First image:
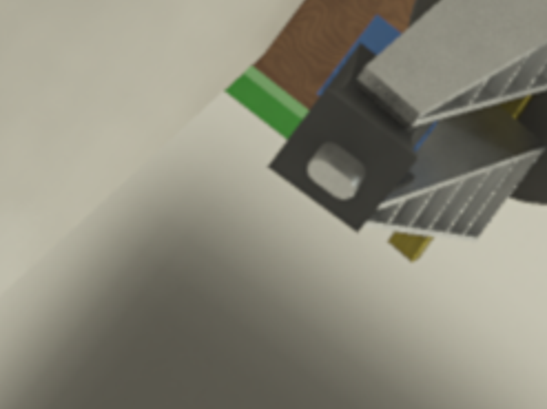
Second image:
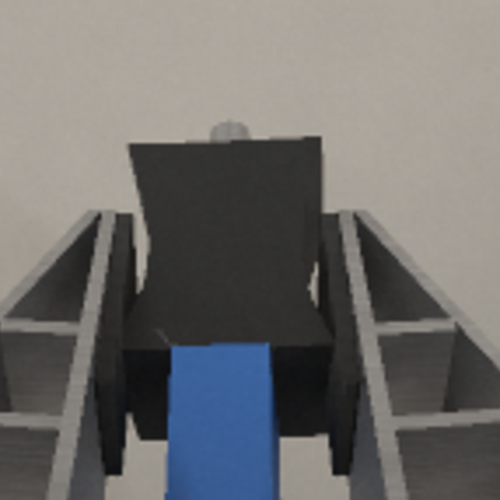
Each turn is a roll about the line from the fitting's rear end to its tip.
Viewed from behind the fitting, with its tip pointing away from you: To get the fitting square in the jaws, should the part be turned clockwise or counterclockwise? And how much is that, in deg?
Clockwise, 4.3 degrees
